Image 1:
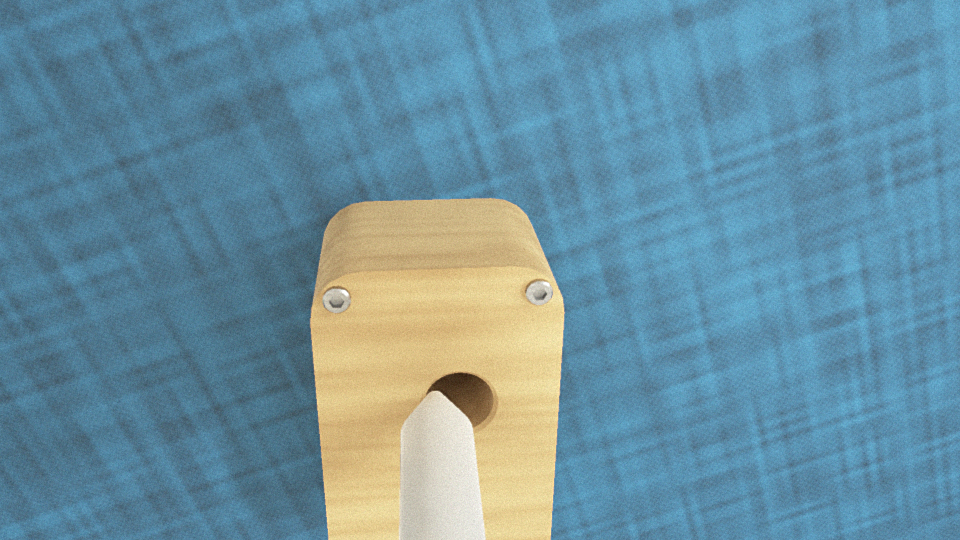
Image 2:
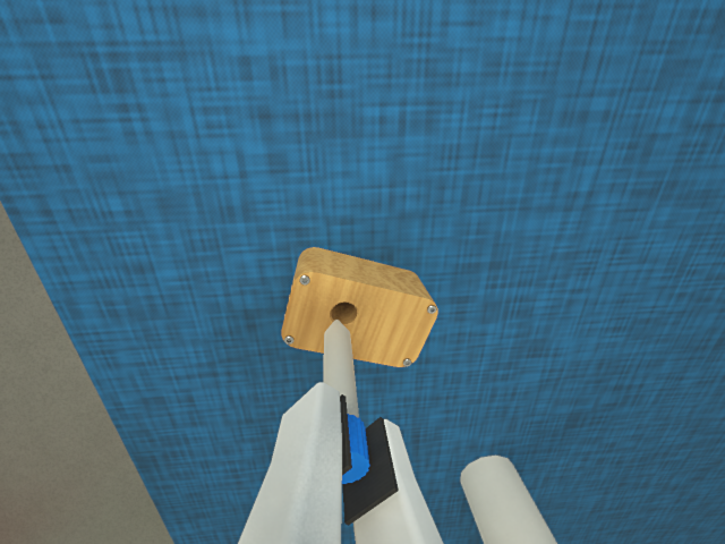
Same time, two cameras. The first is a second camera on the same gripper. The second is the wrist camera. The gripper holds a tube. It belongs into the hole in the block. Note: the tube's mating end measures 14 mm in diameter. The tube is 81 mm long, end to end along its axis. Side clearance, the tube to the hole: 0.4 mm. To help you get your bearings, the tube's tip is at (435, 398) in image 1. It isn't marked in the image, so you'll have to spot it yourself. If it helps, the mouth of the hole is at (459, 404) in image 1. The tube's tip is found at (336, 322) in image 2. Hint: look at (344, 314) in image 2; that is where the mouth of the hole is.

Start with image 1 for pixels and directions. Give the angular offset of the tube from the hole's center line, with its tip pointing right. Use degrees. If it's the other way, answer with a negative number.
1
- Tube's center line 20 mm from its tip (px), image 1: (438, 459)
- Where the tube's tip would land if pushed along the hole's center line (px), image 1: (434, 393)
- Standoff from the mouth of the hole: 1.5 mm
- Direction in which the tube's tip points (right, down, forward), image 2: [-0.07, -0.44, 0.90]
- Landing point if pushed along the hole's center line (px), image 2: (336, 320)
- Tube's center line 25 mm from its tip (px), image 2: (338, 352)
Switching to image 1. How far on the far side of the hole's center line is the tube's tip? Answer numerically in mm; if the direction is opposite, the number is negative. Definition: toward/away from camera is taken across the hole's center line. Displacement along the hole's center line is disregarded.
-3.5
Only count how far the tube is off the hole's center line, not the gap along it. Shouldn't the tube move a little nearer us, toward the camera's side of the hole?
No
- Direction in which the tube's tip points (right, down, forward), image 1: [-0.08, -0.42, 0.90]
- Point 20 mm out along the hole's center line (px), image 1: (467, 465)
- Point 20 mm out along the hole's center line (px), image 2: (346, 335)
